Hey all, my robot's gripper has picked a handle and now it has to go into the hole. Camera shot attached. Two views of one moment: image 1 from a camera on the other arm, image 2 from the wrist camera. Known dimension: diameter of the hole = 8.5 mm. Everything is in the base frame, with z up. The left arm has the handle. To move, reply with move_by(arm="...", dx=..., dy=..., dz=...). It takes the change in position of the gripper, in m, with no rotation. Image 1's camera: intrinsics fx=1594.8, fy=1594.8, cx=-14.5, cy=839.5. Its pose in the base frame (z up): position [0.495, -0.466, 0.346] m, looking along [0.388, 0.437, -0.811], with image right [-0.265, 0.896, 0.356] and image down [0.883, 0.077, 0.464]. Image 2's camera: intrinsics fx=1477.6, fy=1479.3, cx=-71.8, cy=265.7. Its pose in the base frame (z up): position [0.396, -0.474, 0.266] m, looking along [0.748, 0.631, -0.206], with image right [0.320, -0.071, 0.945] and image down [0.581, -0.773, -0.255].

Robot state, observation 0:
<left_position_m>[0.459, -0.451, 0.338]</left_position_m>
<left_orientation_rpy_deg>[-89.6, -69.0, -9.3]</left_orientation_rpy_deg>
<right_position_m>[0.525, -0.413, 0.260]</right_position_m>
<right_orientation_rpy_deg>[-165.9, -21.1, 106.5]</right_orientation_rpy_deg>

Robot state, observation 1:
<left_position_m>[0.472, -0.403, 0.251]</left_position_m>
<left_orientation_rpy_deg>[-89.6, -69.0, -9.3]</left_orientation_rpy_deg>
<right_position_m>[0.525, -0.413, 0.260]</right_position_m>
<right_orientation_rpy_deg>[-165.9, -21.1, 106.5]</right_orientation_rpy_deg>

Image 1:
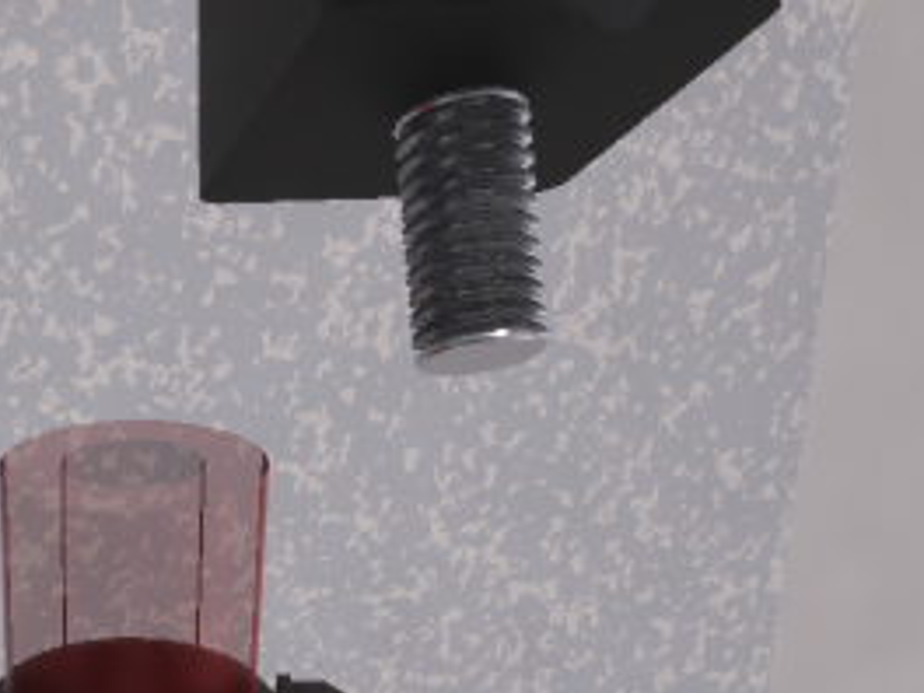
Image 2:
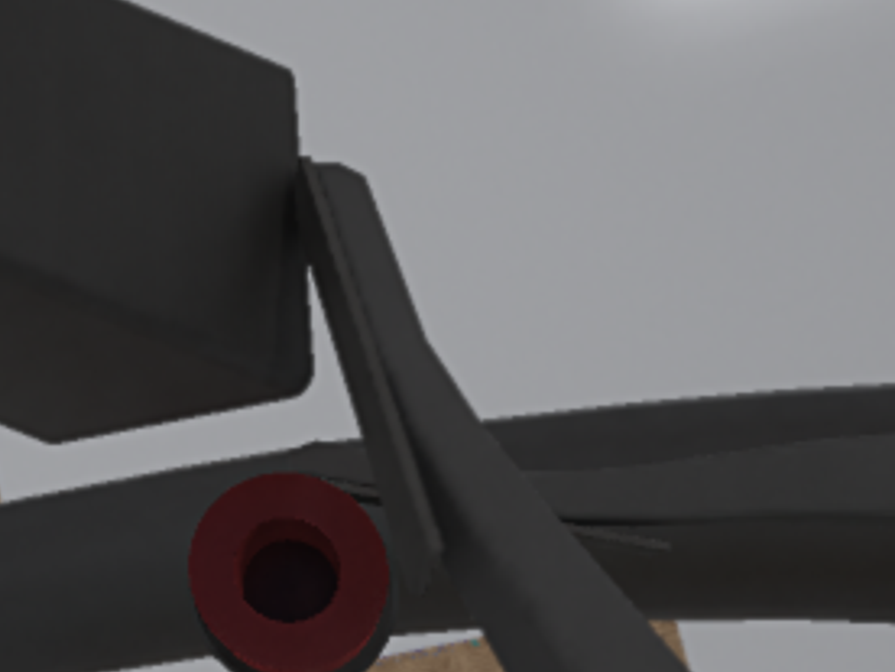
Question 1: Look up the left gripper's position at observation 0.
[0.459, -0.451, 0.338]
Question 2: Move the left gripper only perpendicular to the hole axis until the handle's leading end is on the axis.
move_by(arm="left", dx=0.007, dy=-0.020, dz=-0.004)
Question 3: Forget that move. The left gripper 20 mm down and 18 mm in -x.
move_by(arm="left", dx=-0.018, dy=0.000, dz=-0.020)
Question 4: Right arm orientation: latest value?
[-165.9, -21.1, 106.5]
